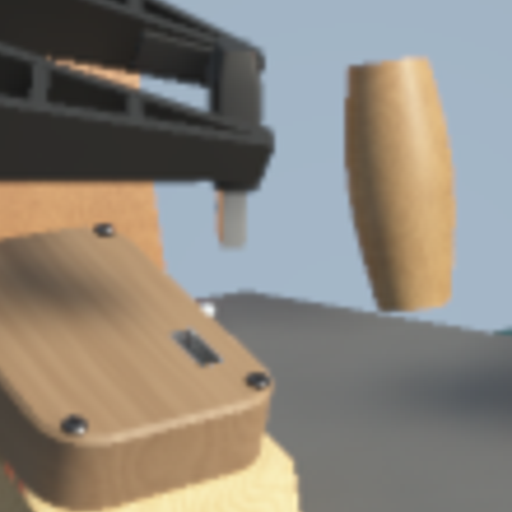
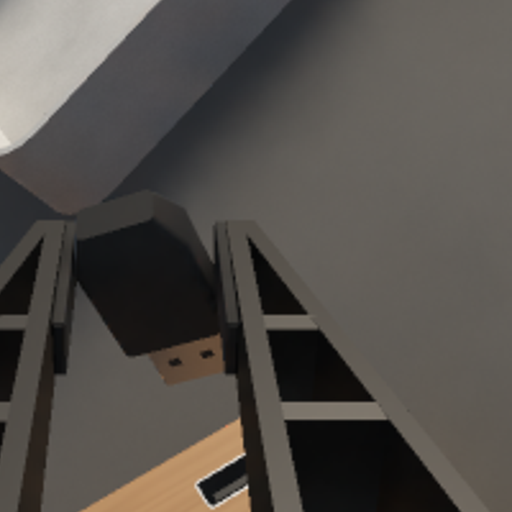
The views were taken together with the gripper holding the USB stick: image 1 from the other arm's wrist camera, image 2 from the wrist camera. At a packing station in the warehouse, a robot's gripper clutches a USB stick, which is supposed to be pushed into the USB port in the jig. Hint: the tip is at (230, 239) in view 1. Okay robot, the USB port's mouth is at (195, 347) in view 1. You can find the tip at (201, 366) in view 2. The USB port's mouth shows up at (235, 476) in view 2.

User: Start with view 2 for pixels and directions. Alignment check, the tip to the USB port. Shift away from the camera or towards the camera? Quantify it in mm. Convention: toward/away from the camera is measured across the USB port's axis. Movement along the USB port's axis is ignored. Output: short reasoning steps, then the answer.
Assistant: View 2: tip at (201, 366), USB port at (235, 476)
View 1: tip at (230, 239), USB port at (195, 347)
Let g be the gap along the axis, d the offset away from view 2's camera, and s the offset to the right in view 2
s ≈ -1.3 mm
In view 2 it looks 17.1 mm out along the axis: 0.56 g + 0.83 d + 0.01 s = 17.1
In view 1 it looks 21.7 mm out along the axis: 0.85 g + 0.14 d - 0.52 s = 21.7
Solving: g = 24.0 mm, d = 4.4 mm
=> towards, 4.4 mm
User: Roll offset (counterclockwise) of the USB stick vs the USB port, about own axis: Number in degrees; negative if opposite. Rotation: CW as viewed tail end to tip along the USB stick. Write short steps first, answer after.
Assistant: Across its tip, its midline runs from (166, 375) to (237, 356)
Matched to the USB port, that would run from (171, 388) to (231, 343)
So it's rolled about 26° clockwise
=> -26
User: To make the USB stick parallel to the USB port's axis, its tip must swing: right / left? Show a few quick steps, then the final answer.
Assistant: Tip at (201, 366)
30 mm back along its center line: (134, 250)
If it were straight, that would be at (169, 229)
The difference has a component of 38.2 px left
At about 6.99 px/mm, that's 38.2 / 6.99 = 5.5 mm
Its tail end leans asin(5.5 / 30) = 11° that way, so its tip points right
=> left
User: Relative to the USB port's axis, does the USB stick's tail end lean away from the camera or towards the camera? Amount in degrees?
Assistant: towards, 4°
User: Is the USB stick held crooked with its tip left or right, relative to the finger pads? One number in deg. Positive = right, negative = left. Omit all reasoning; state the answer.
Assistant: 21
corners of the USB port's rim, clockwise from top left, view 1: (169, 334), (191, 329), (223, 361), (200, 366)
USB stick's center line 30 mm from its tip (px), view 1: (234, 86)
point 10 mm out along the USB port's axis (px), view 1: (201, 305)
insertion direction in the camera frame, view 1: [-0.17, 0.83, 0.53]
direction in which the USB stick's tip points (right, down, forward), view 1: [-0.06, 0.92, 0.40]
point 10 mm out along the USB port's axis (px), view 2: (227, 440)
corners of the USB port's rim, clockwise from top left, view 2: (196, 484), (258, 446), (275, 468), (211, 507)
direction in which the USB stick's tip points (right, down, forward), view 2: [0.35, 0.73, 0.59]
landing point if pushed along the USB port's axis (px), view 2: (222, 456)
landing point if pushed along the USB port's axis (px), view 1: (215, 343)
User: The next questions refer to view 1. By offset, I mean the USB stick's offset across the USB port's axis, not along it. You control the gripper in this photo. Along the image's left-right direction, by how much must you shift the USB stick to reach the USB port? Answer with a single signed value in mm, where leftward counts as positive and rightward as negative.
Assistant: +3.8 mm
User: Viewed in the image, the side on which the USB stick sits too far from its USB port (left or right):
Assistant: Right
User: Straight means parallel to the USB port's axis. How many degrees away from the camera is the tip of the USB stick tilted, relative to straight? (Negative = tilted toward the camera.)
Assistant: -9°
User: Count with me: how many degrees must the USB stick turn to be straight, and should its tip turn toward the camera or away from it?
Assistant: 9 degrees, away from the camera.
